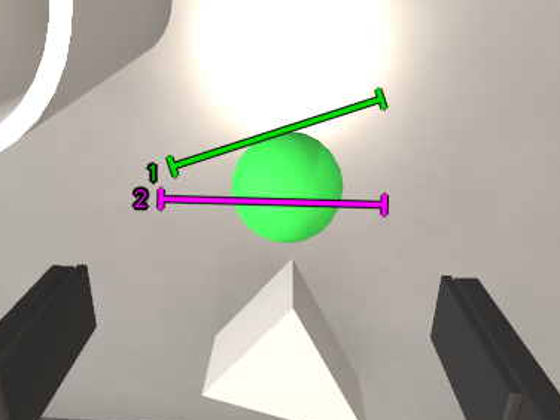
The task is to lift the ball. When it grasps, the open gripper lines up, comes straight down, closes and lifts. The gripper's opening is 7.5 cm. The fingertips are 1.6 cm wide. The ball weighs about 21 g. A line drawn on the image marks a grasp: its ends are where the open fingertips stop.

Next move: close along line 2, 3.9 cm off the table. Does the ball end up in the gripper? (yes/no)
no
